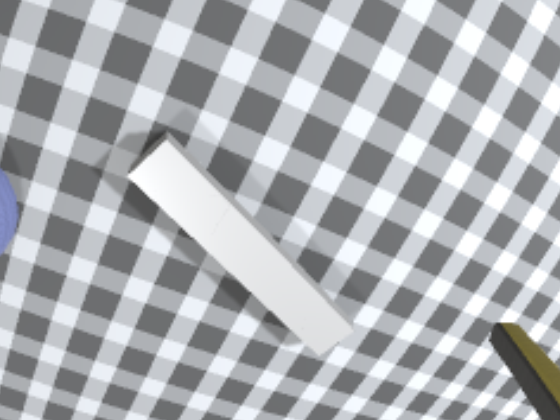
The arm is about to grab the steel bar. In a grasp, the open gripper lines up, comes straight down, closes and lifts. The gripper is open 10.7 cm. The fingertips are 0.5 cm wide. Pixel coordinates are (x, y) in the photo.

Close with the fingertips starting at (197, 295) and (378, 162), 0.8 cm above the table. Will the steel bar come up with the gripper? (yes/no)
yes
